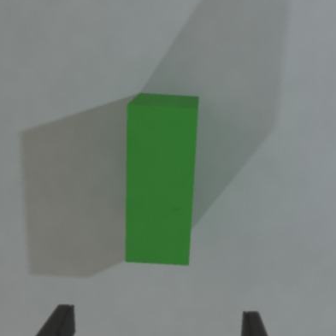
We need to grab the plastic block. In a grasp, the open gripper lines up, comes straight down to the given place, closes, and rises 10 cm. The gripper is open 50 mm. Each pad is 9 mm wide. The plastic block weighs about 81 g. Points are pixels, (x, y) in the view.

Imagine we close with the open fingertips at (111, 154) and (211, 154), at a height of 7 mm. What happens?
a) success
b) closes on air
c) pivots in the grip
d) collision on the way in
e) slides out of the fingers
a
